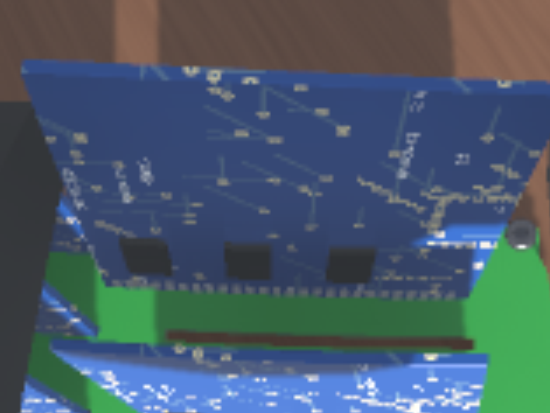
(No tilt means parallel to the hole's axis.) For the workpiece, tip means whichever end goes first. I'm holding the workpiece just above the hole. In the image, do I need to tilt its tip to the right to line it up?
Yes
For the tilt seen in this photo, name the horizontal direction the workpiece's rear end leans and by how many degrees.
Right, 7.8°
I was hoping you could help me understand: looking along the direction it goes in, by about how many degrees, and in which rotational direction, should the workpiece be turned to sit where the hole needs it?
1.8° clockwise
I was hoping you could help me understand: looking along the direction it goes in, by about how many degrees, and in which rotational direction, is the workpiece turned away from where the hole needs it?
1.8° counterclockwise
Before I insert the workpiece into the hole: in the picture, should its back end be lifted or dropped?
Dropped
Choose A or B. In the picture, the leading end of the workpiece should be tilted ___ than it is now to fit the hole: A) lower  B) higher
B
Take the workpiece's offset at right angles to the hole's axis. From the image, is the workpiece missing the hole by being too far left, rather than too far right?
Yes
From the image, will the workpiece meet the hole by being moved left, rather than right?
No
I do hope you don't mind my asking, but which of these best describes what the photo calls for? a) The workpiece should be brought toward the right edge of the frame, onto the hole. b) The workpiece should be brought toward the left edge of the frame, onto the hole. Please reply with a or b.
a
